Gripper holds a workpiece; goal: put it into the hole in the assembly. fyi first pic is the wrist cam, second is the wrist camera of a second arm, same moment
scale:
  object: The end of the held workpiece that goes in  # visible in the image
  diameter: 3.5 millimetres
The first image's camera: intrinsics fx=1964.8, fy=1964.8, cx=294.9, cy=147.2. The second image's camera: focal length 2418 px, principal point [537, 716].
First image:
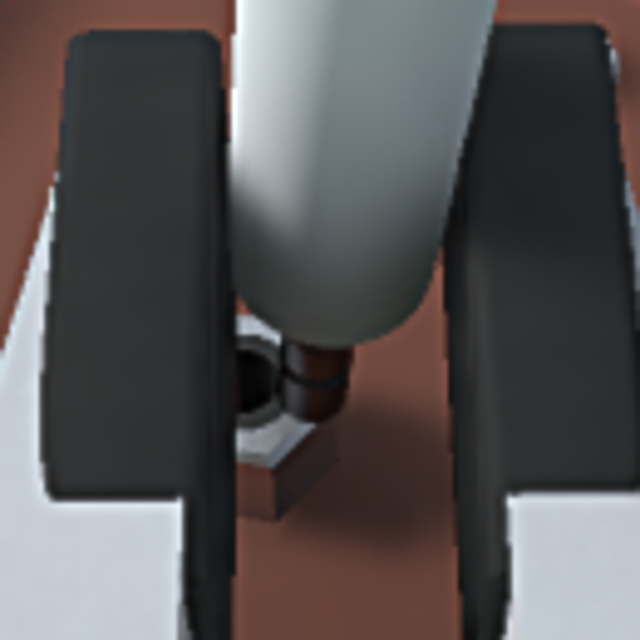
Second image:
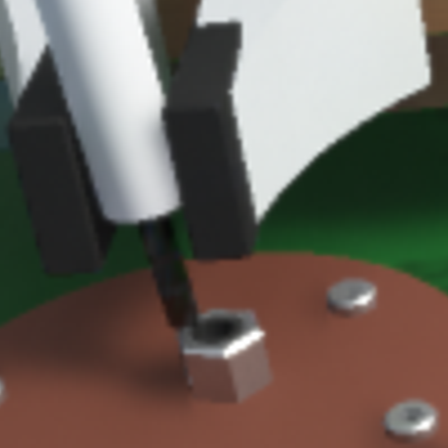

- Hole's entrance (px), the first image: [241, 381]
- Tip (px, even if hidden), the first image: [311, 395]
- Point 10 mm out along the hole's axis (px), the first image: [230, 267]
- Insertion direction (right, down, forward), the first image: [0.03, 0.61, 0.79]
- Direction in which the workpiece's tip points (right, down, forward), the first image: [-0.05, 0.54, 0.84]
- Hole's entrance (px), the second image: [217, 329]
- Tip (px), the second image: [186, 325]
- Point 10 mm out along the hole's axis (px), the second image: [197, 244]
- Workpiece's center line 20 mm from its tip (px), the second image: [130, 145]
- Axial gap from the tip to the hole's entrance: 0.3 mm
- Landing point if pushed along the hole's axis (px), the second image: [186, 327]
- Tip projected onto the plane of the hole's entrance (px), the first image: [311, 398]

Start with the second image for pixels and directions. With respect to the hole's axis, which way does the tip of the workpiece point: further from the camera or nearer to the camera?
Nearer

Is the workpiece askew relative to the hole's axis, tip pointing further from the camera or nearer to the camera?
Nearer

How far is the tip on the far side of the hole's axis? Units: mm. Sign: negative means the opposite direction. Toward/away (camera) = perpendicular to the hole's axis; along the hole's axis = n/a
1.8

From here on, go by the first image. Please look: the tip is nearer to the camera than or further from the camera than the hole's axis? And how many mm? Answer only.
1.2 mm nearer

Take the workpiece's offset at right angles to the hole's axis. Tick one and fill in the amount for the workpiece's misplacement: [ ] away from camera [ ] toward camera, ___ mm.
Toward camera, 1.2 mm
